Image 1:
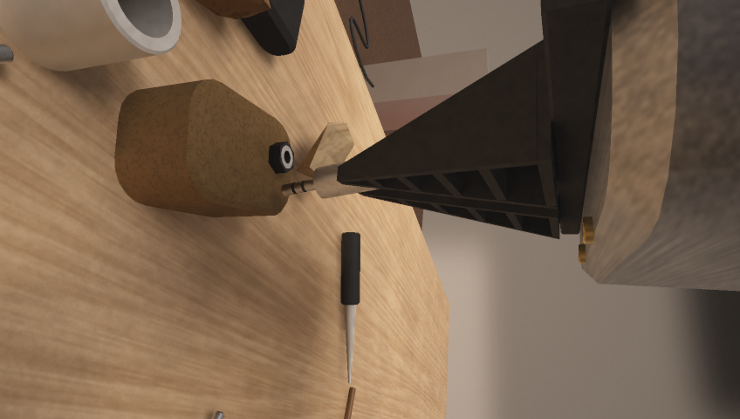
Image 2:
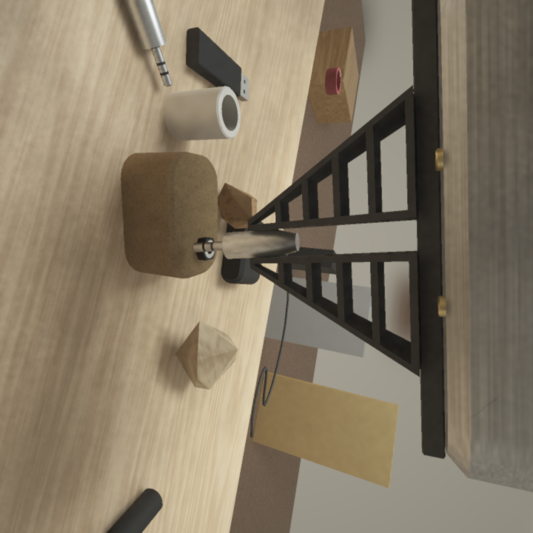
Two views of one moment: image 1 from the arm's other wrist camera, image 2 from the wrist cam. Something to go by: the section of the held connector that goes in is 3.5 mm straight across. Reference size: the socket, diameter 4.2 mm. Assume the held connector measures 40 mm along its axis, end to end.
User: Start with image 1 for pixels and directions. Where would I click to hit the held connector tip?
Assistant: (283,190)

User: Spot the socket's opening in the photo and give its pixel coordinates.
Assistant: (287,157)

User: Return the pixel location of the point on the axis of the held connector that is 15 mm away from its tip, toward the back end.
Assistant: (324,182)

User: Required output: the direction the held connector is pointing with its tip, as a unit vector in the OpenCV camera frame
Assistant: [-0.90, 0.14, 0.40]

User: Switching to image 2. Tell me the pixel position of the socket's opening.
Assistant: (209,249)

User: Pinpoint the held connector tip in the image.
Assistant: (194,247)

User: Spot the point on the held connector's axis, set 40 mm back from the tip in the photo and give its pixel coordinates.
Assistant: (297,241)

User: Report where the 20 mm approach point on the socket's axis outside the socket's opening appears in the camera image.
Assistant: (253,253)

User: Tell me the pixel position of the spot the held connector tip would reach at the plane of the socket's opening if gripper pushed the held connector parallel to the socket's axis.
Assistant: (193,247)

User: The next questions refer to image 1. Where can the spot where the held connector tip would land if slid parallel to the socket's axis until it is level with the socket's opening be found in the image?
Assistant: (282,190)

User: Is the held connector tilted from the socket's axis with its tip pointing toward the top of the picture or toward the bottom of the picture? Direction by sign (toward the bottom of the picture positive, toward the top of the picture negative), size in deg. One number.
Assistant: 7

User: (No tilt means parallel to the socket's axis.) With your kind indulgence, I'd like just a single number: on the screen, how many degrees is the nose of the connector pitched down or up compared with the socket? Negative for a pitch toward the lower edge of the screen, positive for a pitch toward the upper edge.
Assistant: -7°

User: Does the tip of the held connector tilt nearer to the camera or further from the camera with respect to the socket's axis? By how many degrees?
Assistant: Further, 6°

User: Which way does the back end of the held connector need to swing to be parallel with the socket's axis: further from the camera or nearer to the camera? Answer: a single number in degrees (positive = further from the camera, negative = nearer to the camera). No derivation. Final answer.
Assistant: 6

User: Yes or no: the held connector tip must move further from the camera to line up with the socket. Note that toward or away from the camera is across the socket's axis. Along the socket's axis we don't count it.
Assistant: Yes

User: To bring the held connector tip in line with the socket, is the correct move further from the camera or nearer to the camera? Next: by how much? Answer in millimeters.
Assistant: Further, 4.8 mm

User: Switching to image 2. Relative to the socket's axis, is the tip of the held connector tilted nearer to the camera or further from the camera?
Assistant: Nearer
